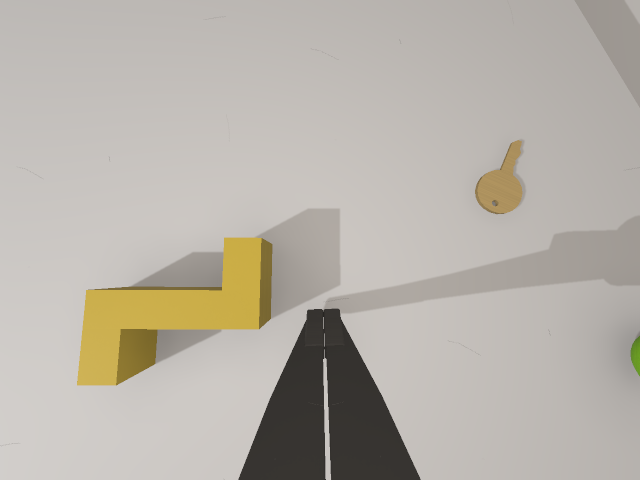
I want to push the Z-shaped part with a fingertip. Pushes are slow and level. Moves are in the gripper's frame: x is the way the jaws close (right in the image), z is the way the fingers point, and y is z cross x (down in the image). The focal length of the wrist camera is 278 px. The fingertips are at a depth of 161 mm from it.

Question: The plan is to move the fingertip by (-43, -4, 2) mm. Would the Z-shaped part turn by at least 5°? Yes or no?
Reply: No
